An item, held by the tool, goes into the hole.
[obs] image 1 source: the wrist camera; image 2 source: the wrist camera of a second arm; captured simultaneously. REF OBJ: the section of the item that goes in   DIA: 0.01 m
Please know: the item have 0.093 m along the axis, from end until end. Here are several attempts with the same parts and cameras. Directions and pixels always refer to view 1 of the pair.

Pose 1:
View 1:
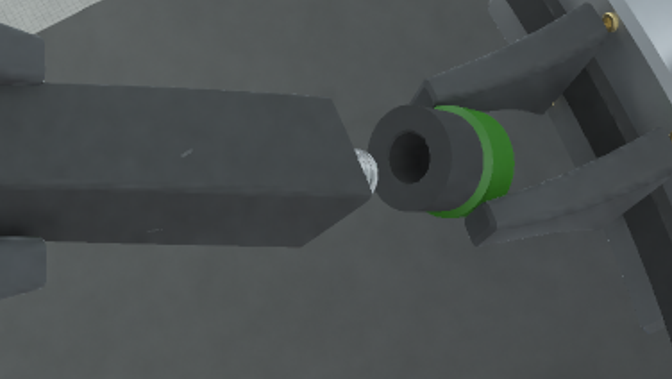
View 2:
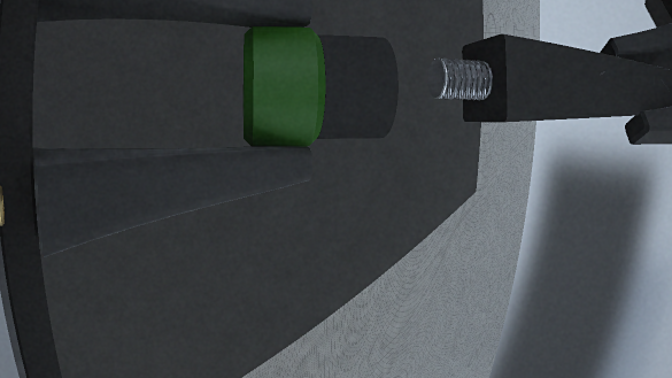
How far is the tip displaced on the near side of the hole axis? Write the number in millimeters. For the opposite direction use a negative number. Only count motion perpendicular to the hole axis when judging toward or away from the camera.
-1.2

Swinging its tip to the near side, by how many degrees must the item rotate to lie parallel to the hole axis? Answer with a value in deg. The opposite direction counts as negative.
-1
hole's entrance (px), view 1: (407, 158)
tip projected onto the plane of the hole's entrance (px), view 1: (402, 177)
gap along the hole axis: 15.0 mm

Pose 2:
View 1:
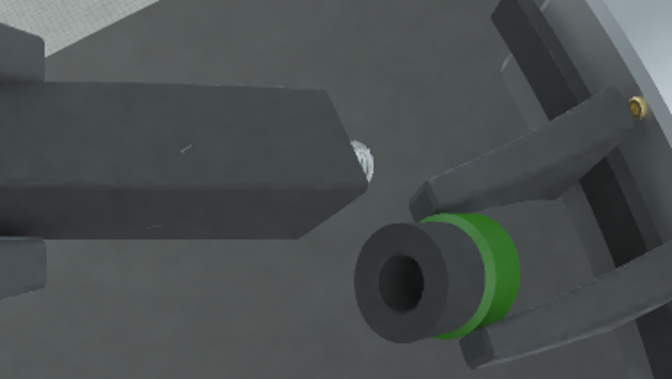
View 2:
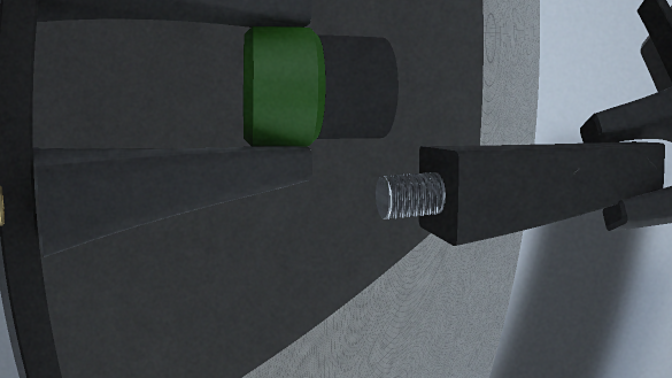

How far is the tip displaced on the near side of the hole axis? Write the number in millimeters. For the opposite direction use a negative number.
-9.8

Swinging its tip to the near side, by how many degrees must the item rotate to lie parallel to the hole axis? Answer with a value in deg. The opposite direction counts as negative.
0
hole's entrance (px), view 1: (399, 283)
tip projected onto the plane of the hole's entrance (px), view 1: (356, 166)
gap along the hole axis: 0.3 mm

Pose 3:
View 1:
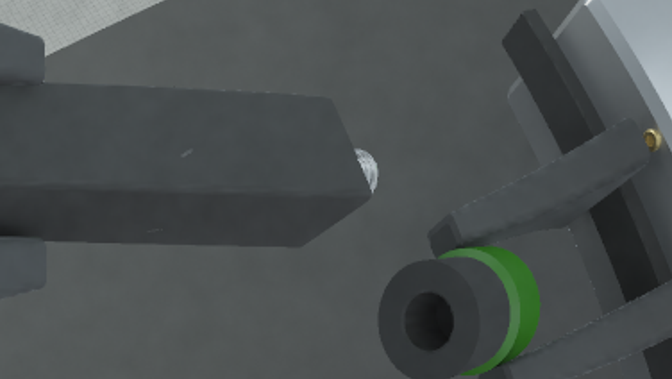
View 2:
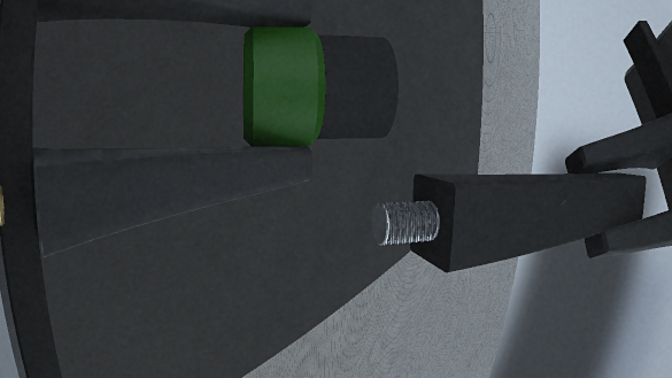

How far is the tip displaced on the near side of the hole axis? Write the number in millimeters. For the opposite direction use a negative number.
-13.4

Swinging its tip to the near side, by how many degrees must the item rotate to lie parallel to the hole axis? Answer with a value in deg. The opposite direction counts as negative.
-4
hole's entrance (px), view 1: (426, 322)
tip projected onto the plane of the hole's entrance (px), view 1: (360, 175)
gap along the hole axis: 0.4 mm
